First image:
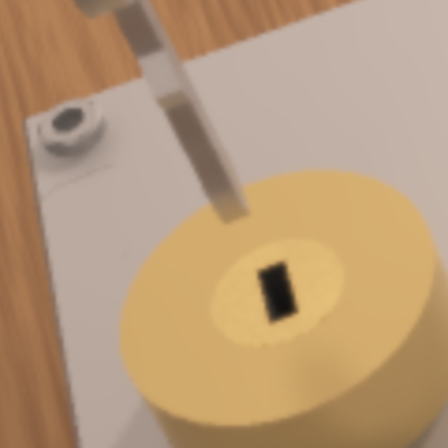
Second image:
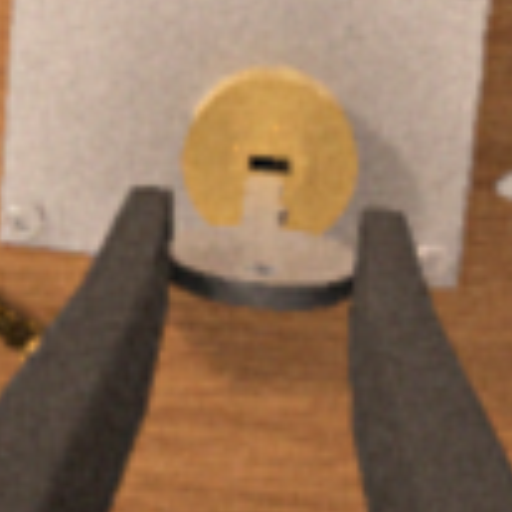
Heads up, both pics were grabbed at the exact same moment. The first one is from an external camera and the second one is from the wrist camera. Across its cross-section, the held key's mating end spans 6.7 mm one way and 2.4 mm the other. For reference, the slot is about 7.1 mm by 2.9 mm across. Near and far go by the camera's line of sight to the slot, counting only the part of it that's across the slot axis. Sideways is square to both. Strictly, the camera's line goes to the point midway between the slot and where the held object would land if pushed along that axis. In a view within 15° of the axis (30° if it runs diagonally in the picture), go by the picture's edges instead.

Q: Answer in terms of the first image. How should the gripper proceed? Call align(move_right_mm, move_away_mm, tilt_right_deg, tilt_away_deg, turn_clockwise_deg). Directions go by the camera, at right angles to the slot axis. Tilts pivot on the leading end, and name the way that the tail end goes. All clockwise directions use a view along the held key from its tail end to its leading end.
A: align(0.1, -0.1, 0, 0, 0)
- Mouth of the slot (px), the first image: (277, 292)
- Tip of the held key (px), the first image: (235, 212)
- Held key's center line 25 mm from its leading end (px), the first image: (140, 28)
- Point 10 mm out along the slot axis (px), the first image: (243, 226)
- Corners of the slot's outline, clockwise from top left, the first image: (256, 271), (285, 260), (299, 313), (269, 324)
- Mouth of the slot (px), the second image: (269, 164)
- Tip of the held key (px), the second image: (267, 181)
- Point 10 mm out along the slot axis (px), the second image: (268, 178)
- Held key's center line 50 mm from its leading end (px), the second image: (261, 279)
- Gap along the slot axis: 12.0 mm
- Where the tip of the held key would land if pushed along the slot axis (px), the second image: (269, 165)
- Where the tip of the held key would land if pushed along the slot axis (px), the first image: (276, 292)
